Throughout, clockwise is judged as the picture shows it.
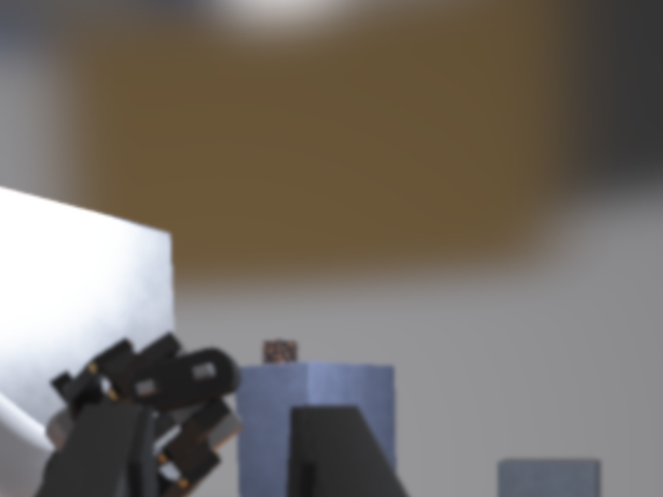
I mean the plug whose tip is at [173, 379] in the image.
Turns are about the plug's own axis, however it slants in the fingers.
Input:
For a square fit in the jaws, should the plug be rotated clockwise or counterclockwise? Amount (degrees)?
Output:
22° counterclockwise

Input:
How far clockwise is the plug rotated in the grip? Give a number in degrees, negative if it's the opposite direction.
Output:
22

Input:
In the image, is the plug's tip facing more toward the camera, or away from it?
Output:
toward
